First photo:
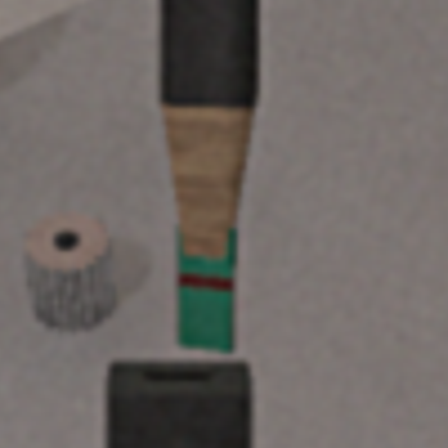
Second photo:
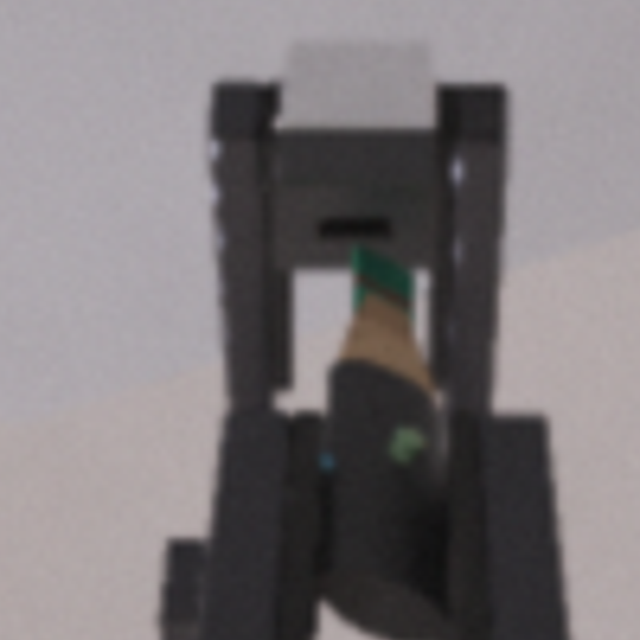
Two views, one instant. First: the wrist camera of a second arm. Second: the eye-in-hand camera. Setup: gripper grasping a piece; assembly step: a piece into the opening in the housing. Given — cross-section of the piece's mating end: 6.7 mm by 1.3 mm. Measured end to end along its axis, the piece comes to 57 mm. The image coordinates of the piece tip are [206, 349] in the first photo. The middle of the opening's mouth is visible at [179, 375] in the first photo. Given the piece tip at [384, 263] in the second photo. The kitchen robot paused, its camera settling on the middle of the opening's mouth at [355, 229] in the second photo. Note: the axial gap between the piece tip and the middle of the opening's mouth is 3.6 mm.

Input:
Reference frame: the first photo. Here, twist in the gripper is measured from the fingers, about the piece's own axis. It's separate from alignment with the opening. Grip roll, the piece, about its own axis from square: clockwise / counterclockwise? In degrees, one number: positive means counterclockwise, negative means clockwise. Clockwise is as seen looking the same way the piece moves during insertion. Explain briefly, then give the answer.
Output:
Across its tip, its midline runs from [179, 346] to [233, 353]
Square in the fingers, that would run from [175, 349] to [236, 349]
So it's rolled about 31° clockwise
=> -31

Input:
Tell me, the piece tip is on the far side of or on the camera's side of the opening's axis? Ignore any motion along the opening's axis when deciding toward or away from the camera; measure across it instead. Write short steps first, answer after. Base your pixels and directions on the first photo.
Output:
The first photo: tip at [206, 349], opening at [179, 375]
The second photo: tip at [384, 263], opening at [355, 229]
Let g be the gap along the axis, d the offset away from the first photo's camera, and s the offset to the right in the first photo
s ≈ 2.9 mm
In the first photo it looks 2.8 mm out along the axis: 0.94 g + 0.33 d = 2.8
In the second photo it looks 3.2 mm out along the axis: 0.53 g - 0.85 d - 0.02 s = 3.2
Solving: g = 3.5 mm, d = -1.6 mm
=> camera's side

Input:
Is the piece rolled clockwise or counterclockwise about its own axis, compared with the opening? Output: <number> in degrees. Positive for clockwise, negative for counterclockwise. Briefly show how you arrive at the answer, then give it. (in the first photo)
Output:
Across its tip, its midline runs from [179, 346] to [233, 353]
Matched to the opening, that would run from [175, 349] to [236, 349]
So it's rolled about 31° clockwise
=> 31

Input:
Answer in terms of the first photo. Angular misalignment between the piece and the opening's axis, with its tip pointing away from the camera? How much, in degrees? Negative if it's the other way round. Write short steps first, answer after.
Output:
If it were straight, the piece would be seen about 72° from end-on
It's seen about 78° from end-on
Its back end leans 78 - 72 = 6° away from the camera, so its tip points towards the camera
=> -6

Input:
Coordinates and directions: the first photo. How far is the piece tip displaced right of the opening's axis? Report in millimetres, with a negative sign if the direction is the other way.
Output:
2.9

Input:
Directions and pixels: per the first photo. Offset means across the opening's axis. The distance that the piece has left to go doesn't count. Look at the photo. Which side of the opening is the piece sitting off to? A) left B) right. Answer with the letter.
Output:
B

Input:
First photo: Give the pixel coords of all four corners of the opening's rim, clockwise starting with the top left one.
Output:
[144, 372], [213, 372], [213, 378], [144, 378]

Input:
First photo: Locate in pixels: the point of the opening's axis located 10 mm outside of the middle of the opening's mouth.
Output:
[179, 287]

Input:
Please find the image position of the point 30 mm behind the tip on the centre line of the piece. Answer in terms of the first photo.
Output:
[208, 60]

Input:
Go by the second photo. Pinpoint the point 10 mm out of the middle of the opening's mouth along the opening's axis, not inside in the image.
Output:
[353, 284]

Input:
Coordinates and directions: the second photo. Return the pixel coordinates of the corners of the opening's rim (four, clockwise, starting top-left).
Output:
[317, 219], [393, 220], [393, 239], [317, 238]

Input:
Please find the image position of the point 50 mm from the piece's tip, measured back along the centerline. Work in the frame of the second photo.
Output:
[384, 556]

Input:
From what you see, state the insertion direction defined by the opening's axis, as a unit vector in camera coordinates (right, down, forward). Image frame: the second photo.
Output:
[0.00, -0.56, 0.83]

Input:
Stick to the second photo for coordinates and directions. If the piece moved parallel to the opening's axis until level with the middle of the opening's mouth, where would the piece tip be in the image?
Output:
[384, 243]

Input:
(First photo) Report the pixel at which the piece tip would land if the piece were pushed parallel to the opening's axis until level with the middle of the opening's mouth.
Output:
[205, 380]
